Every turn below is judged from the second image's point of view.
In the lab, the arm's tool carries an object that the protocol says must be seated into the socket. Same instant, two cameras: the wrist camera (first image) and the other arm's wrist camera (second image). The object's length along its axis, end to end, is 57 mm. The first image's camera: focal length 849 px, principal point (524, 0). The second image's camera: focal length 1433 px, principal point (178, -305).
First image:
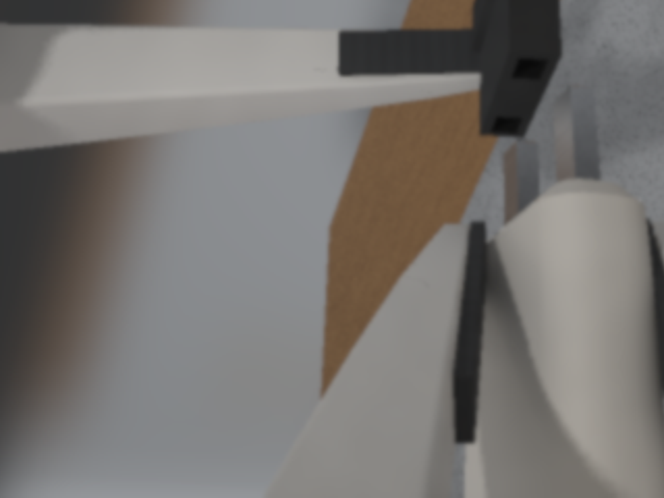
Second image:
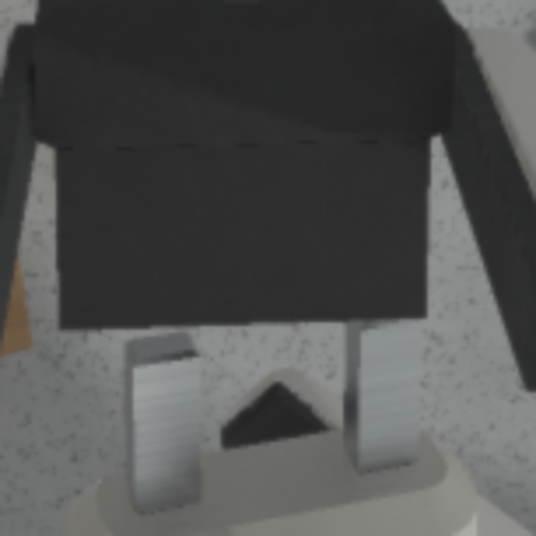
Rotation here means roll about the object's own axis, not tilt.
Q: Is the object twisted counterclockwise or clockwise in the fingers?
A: counterclockwise
